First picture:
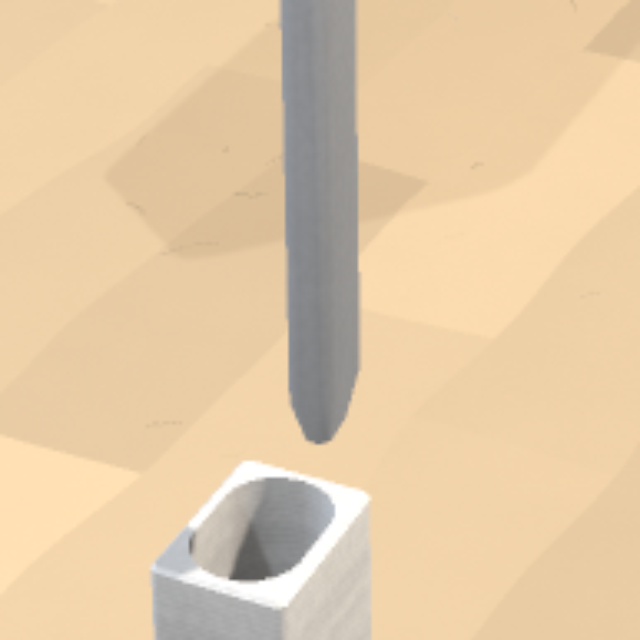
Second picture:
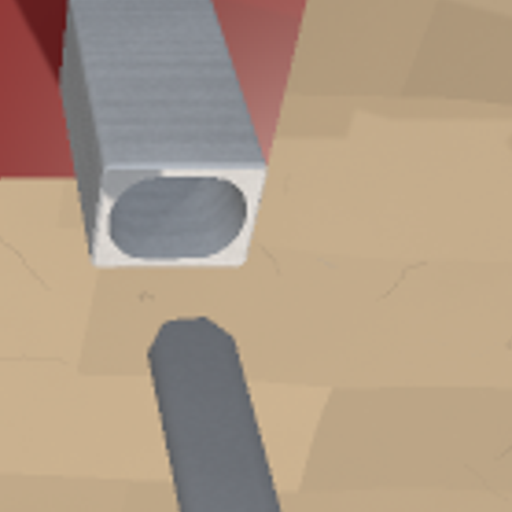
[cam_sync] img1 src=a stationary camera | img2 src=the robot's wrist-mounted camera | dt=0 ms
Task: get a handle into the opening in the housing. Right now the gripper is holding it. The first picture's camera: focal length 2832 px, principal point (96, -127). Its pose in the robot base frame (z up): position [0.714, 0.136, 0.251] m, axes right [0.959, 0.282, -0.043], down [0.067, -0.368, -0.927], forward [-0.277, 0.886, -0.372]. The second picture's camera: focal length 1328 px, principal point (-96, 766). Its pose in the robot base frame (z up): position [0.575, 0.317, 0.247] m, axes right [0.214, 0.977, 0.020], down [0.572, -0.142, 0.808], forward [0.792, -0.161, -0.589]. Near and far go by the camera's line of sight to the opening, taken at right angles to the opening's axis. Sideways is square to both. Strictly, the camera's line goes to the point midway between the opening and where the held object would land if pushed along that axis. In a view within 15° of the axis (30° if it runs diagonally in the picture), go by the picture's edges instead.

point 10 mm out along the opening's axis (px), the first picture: (259, 427)

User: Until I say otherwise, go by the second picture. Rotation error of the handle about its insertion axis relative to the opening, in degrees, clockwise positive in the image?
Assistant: -5.7
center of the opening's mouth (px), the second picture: (177, 219)

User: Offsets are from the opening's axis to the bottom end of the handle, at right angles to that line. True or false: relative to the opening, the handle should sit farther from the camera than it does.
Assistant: False

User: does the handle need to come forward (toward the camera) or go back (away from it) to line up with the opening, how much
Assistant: forward, 5.6 mm
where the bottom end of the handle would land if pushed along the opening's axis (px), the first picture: (327, 543)
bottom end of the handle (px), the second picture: (186, 327)
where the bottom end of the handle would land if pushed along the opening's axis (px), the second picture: (171, 266)
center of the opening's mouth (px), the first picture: (262, 528)
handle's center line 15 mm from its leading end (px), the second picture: (207, 415)

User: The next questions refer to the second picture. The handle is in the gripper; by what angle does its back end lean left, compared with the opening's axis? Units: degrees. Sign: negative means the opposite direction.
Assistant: 0.0
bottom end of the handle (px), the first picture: (325, 425)
